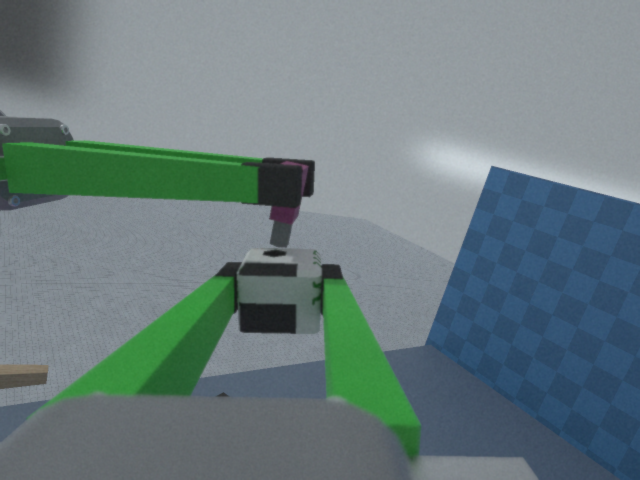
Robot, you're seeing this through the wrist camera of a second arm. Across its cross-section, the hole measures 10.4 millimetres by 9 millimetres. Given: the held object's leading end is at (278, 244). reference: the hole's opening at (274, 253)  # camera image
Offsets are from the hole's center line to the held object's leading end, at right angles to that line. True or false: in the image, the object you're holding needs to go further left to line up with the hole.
True

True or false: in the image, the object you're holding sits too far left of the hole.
False

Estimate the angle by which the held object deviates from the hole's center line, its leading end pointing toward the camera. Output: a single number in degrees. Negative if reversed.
-1

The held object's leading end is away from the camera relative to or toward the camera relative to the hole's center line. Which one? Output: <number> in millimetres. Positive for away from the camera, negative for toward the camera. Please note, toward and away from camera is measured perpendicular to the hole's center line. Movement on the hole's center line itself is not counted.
3.9

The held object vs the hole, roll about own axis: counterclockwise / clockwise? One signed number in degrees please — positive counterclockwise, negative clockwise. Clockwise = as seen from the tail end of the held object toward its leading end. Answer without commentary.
-6

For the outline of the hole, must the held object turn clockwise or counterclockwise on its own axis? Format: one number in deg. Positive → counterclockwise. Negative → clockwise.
6

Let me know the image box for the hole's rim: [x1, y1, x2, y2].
[263, 250, 285, 256]

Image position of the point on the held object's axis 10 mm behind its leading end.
(283, 223)

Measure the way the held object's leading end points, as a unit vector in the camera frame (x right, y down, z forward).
[-0.21, 0.94, 0.26]

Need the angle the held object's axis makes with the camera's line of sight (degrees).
73 deg

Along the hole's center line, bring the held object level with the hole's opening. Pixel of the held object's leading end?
(278, 250)

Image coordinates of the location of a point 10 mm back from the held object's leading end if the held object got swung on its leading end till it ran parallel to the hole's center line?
(279, 222)
